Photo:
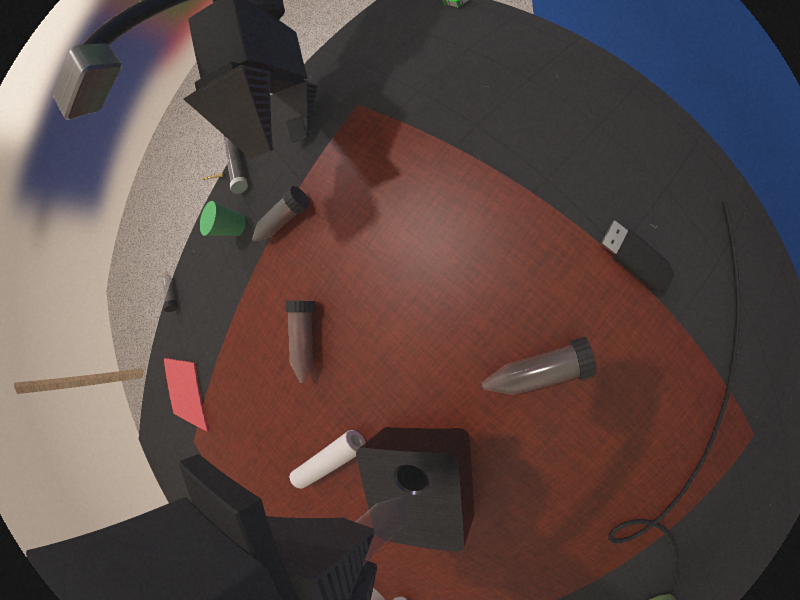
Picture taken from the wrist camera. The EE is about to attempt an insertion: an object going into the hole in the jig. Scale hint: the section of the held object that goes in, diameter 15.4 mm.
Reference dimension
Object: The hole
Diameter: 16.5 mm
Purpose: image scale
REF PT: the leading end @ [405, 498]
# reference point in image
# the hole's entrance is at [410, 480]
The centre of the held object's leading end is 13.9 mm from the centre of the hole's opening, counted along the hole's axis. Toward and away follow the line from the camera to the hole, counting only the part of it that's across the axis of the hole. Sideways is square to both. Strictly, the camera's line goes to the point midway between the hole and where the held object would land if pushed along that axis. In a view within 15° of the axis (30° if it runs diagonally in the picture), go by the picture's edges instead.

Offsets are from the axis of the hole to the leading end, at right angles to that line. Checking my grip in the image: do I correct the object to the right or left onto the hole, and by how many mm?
Left, 3.1 mm
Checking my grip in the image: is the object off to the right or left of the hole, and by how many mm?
Right, 3.1 mm
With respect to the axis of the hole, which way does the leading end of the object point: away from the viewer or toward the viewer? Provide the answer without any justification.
Toward
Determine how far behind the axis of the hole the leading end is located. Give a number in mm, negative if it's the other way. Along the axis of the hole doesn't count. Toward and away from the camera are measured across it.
0.2
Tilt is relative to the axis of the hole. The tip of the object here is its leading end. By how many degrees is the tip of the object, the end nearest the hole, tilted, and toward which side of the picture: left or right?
7° to the right
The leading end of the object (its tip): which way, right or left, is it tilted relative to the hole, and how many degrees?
Right, 7°
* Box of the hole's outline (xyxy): [395, 466, 426, 492]
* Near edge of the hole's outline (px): [417, 469]
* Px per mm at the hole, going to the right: 2.0
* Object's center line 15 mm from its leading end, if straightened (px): [391, 517]
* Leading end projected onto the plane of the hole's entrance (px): [415, 483]
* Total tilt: 10°
